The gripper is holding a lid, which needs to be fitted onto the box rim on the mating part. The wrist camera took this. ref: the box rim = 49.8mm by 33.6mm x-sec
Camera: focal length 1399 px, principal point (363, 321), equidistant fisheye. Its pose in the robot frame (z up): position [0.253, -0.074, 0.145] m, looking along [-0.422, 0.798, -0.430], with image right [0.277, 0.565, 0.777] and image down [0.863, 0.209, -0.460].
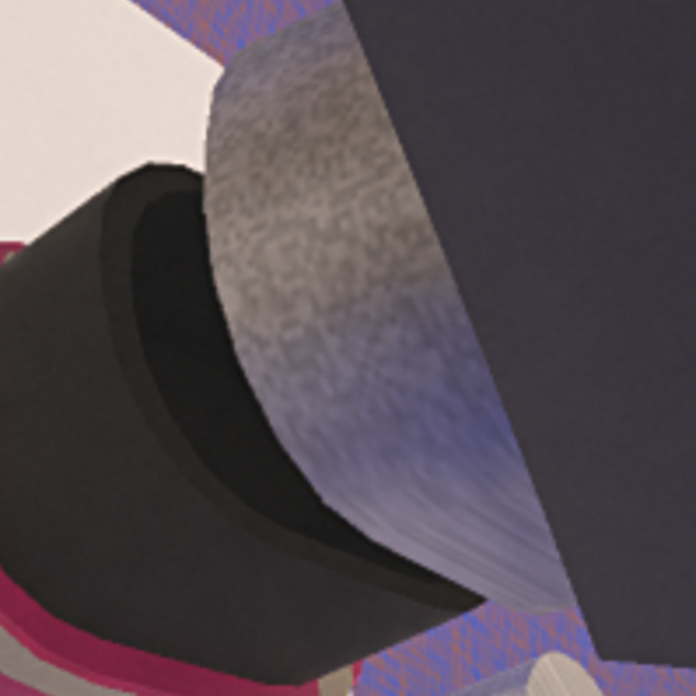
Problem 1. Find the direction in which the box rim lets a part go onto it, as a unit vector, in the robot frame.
[0.00, 0.00, -1.00]

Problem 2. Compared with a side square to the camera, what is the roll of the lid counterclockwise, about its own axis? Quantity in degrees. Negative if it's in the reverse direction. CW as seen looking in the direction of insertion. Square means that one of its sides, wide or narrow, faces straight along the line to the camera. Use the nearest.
-32

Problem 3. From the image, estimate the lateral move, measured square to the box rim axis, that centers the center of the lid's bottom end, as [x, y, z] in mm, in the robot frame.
[0.0, -0.2, 0.0]

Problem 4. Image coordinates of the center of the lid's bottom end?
(422, 340)

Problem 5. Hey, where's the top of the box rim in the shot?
(327, 392)

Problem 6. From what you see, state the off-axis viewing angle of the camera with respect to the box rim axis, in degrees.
62 deg

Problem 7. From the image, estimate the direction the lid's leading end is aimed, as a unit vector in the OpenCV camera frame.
[-0.84, 0.31, 0.44]

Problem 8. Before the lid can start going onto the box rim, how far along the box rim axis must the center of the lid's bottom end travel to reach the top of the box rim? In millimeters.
9.4 mm

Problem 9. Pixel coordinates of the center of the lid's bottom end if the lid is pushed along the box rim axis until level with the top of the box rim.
(329, 393)
